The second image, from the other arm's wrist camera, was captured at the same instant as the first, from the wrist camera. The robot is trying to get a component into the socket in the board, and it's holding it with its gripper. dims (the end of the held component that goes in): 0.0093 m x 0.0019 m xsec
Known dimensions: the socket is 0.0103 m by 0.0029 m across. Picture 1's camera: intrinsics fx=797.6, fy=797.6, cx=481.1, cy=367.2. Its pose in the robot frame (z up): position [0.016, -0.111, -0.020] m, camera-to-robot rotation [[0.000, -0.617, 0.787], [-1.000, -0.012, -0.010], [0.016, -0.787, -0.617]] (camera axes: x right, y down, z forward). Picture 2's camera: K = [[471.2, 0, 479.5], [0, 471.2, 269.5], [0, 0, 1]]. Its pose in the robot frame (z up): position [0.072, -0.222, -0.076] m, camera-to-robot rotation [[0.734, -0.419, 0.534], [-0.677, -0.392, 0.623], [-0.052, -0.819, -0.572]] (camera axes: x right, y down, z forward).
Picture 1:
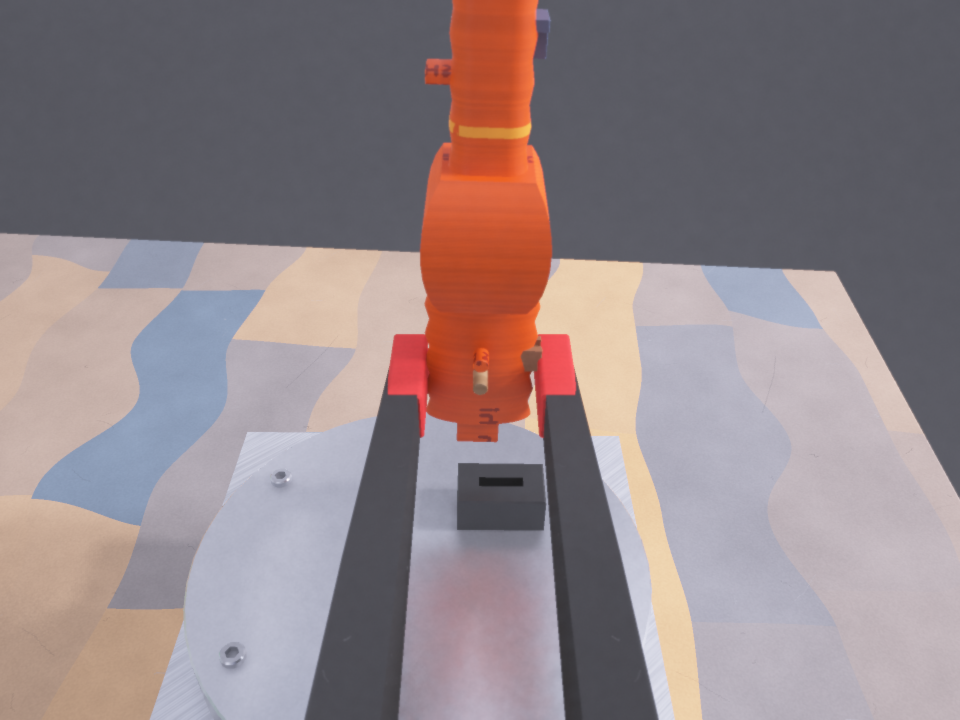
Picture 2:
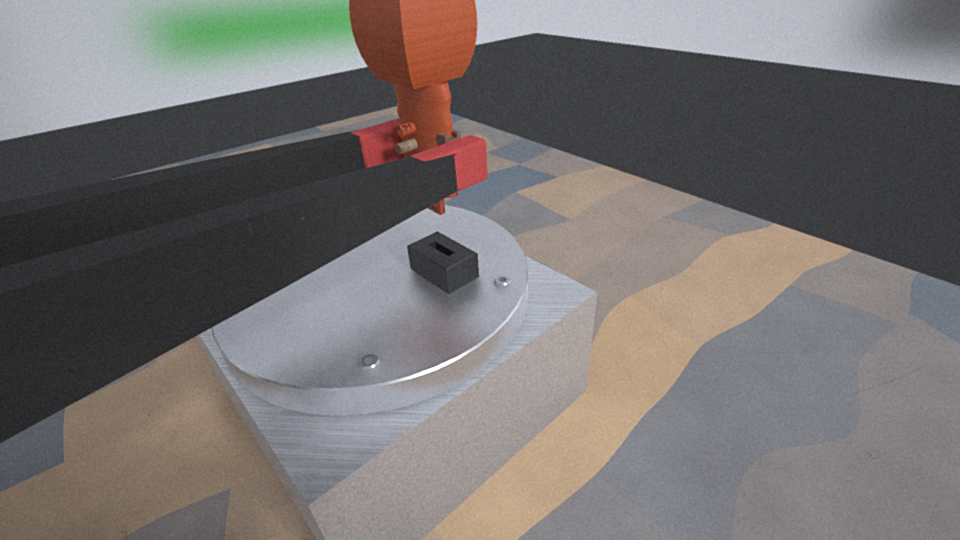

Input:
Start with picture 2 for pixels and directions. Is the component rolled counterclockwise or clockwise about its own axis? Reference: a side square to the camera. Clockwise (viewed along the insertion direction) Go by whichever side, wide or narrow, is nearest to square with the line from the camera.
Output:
Counterclockwise
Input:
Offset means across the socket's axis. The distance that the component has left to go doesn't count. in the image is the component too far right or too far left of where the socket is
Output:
too far left
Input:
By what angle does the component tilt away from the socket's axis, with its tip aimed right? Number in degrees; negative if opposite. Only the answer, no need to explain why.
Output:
-1
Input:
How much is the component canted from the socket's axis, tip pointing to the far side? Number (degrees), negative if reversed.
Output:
1
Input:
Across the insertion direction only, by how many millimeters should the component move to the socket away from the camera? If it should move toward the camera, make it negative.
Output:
-6.3 mm
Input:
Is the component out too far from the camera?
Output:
Yes
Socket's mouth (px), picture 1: (501, 481)
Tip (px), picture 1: (477, 439)
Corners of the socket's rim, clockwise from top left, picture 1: (478, 477), (523, 477), (523, 486), (478, 486)
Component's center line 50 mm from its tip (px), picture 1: (484, 245)
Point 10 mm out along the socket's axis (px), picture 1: (502, 450)
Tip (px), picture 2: (434, 209)
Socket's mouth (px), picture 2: (441, 248)
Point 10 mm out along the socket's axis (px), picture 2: (438, 221)
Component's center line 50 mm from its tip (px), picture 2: (415, 36)
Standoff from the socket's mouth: 10.8 mm
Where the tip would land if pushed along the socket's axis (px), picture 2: (437, 238)
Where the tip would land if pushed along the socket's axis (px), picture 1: (476, 472)
